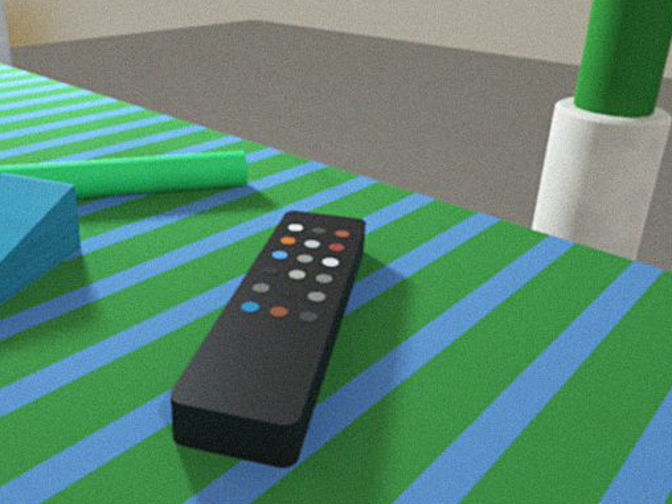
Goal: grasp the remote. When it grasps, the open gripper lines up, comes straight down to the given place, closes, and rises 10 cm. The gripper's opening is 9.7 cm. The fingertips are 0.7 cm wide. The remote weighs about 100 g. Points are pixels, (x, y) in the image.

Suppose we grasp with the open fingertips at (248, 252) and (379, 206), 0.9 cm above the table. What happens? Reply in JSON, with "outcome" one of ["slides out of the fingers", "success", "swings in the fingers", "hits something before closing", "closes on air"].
{"outcome": "slides out of the fingers"}
